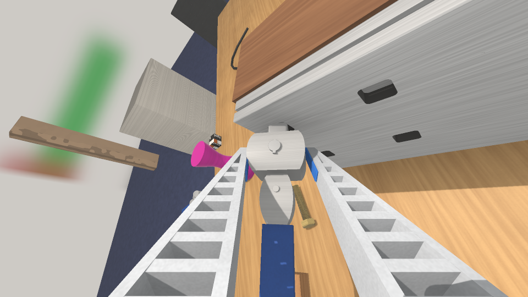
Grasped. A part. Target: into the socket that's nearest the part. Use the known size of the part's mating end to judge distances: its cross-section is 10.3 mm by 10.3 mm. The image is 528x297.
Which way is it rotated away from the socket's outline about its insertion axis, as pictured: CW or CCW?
CW
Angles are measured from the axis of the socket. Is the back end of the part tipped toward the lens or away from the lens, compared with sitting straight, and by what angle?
Toward the lens, 2°
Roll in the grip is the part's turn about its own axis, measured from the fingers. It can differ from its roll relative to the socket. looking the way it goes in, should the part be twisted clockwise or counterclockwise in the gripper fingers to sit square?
clockwise
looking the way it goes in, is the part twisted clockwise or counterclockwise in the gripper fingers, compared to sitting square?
counterclockwise
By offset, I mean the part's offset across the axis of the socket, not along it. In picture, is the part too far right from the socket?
No
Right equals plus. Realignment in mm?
1.3 mm
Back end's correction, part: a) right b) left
b
